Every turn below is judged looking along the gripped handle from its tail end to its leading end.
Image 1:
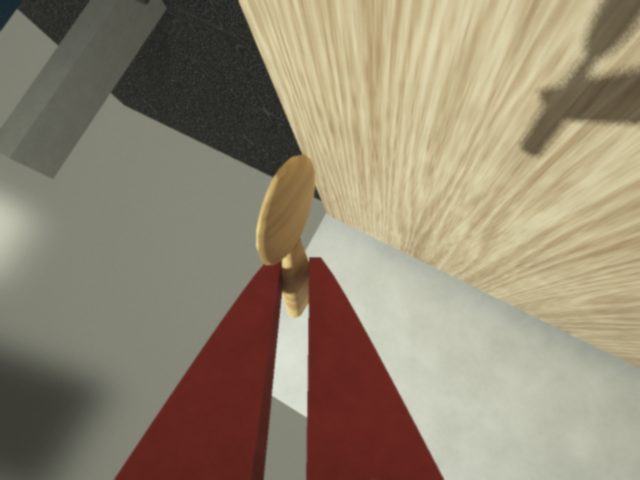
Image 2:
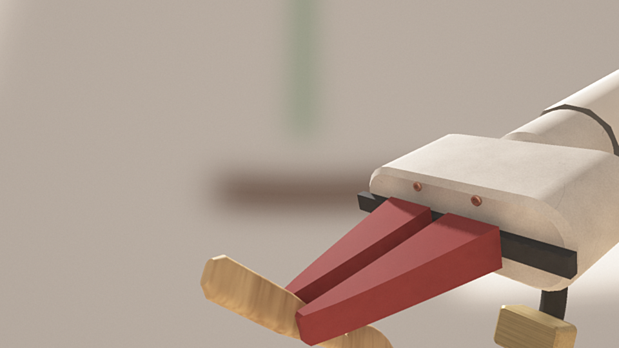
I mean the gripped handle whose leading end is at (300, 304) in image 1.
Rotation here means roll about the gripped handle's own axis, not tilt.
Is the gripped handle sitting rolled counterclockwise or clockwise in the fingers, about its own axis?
Clockwise
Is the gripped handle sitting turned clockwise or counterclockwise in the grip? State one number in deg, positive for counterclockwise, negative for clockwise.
-30
